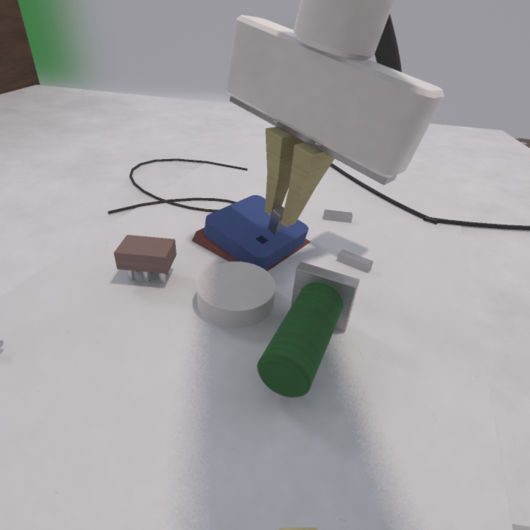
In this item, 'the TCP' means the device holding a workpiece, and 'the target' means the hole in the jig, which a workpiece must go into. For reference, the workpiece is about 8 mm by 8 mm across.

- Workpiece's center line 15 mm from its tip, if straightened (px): (278, 214)
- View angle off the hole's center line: 53°

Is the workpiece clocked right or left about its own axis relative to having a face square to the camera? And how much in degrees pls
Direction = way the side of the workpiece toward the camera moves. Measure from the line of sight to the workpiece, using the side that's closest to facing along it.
Unclear from this view: somewhere between 47° left and 7° left. I'd look again from closer, or from another side.

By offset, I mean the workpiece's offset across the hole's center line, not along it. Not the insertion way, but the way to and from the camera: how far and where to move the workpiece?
3.7 mm closer to the camera

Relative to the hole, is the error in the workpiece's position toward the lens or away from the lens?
Away from the lens
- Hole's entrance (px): (262, 239)
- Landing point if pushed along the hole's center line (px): (271, 239)
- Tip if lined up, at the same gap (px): (264, 229)
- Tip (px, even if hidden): (274, 229)

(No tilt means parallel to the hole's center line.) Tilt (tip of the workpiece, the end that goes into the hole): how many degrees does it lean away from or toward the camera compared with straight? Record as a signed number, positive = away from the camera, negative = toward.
24°

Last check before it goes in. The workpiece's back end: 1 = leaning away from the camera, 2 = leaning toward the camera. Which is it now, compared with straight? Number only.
2

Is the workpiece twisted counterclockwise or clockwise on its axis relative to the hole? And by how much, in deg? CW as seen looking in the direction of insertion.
Hard to tell from this view: probably between 21° clockwise and 19° counterclockwise. I'd look again from closer, or from another side.
